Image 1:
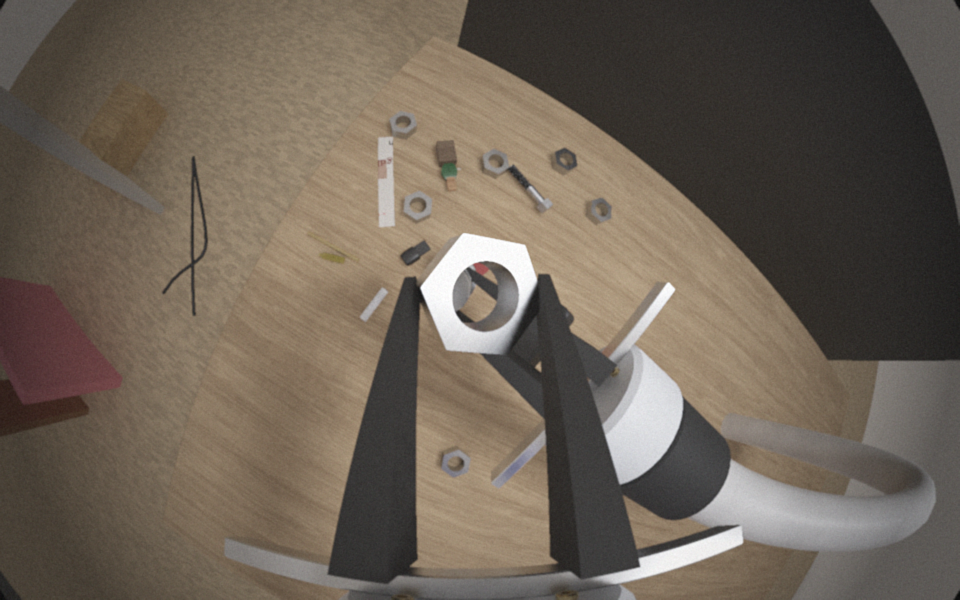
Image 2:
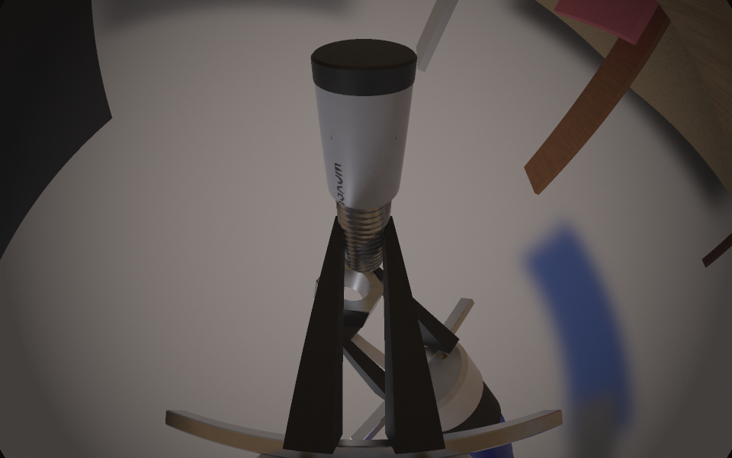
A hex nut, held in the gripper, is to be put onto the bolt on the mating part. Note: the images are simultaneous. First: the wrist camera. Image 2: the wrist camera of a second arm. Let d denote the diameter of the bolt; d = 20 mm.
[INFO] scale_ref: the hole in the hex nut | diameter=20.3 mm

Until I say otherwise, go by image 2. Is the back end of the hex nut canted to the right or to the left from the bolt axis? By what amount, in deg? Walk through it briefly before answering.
Leading end at [351, 284]
10 mm back along its center line: [348, 294]
If it were straight, that would be at [352, 291]
The difference has a component of 4.1 px to the left
At about 1.81 px/mm, that's 4.1 / 1.81 = 2.3 mm
Its back end leans asin(2.3 / 10) = 13° that way, so its leading end points to the right
Answer: left, 13°

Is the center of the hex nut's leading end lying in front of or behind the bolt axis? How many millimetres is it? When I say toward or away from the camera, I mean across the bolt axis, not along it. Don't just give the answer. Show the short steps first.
Leading end at [351, 284], bolt at [363, 255]
Gap along the axis ≈ 18.7 mm
Pushed straight on, it lands at [349, 268]
Its miss has a component of 12.7 px toward the viewer
Scale that way ≈ 1.89 px/mm
Offset = 12.7 / 1.89 = 6.7 mm
Answer: in front, 6.7 mm

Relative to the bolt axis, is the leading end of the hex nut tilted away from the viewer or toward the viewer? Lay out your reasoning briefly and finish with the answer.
Leading end at [351, 284]
10 mm back along its center line: [348, 294]
If it were straight, that would be at [352, 291]
The difference has a component of 3.5 px toward the viewer
At about 1.67 px/mm, that's 3.5 / 1.67 = 2.1 mm
Its back end leans asin(2.1 / 10) = 12° that way, so its leading end points away from the viewer
Answer: away

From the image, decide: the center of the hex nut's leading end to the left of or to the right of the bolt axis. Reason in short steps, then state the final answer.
Leading end at [351, 284], bolt at [363, 255]
Gap along the axis ≈ 18.7 mm
Pushed straight on, it lands at [349, 268]
Its miss has a component of 14.6 px to the left
Scale that way ≈ 2.14 px/mm
Offset = 14.6 / 2.14 = 6.8 mm
Answer: left

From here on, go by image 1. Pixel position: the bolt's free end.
[445, 288]

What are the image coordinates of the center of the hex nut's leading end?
[469, 292]

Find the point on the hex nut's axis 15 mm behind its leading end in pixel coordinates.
[484, 295]

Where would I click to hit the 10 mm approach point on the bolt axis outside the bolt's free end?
[442, 291]

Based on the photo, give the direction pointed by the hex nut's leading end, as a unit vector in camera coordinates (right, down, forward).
[-0.31, -0.09, 0.94]

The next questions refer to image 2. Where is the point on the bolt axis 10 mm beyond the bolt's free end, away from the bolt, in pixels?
[363, 264]

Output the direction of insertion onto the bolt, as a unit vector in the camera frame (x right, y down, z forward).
[0.01, -0.57, -0.82]

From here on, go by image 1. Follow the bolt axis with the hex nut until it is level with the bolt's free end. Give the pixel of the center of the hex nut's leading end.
[470, 287]

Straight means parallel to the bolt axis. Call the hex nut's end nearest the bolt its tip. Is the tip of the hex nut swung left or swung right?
It's swung left.

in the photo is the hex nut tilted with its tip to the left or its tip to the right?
left

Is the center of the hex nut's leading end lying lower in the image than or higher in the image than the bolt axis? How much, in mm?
higher, 0.5 mm

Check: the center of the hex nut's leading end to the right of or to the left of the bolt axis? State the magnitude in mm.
right, 9.5 mm

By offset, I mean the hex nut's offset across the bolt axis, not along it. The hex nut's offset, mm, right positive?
9.5 mm
